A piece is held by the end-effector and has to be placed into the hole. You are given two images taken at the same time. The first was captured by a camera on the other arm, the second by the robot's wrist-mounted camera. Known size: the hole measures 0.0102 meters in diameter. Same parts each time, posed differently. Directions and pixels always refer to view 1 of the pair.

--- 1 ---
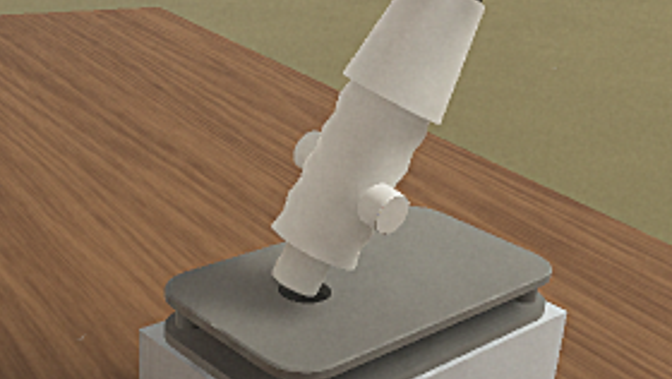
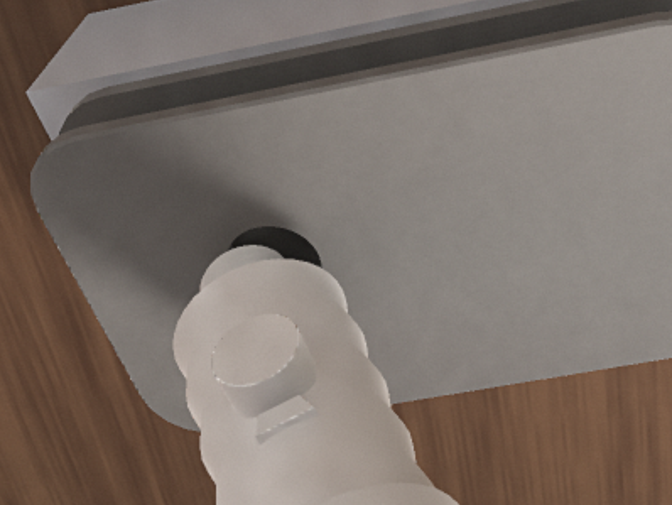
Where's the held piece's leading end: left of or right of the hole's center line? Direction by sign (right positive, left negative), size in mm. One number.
-2.2

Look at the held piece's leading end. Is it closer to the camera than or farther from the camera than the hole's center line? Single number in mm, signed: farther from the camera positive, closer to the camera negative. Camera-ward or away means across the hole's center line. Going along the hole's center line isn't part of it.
-1.7

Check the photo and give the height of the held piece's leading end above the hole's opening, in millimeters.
2.1 mm

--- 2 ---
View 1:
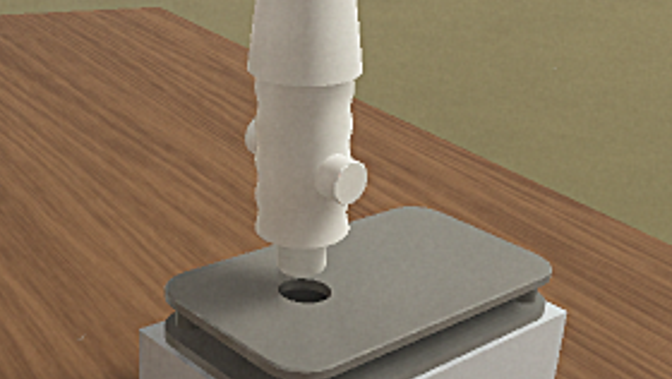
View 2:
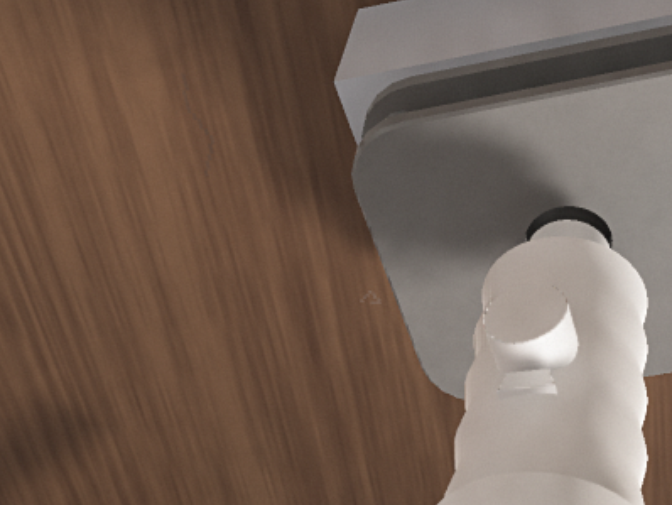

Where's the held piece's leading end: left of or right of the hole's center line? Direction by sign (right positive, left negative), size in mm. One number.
-1.0

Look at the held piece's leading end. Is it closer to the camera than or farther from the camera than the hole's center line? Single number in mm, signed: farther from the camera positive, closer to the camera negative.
1.8

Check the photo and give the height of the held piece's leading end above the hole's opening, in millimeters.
4.4 mm

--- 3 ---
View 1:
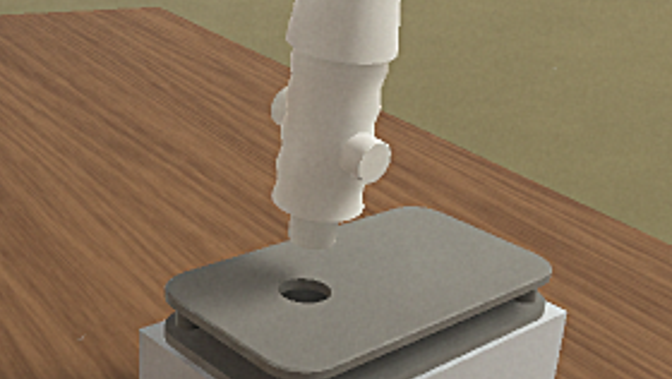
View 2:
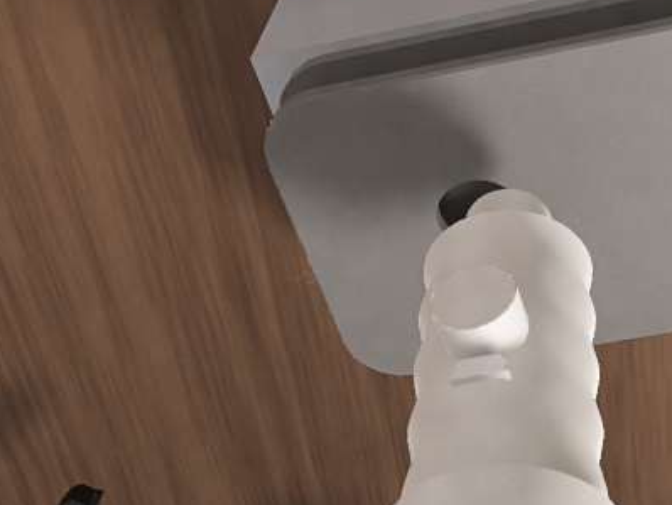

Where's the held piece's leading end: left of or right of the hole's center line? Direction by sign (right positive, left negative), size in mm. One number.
0.5

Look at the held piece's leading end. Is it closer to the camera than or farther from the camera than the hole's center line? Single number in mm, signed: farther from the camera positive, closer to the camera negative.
6.5

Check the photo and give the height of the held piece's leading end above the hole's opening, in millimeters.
8.0 mm

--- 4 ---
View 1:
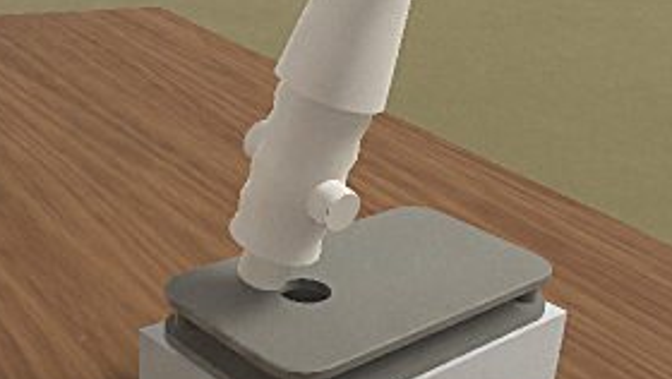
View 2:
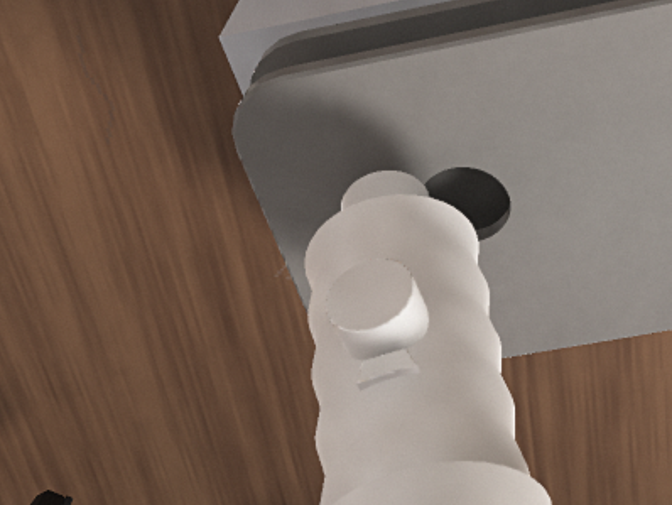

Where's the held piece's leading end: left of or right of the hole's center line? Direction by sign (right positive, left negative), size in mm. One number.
-8.4

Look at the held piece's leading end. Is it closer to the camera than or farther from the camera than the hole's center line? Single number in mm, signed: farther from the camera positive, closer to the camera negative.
-1.6

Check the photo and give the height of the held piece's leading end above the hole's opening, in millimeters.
3.1 mm
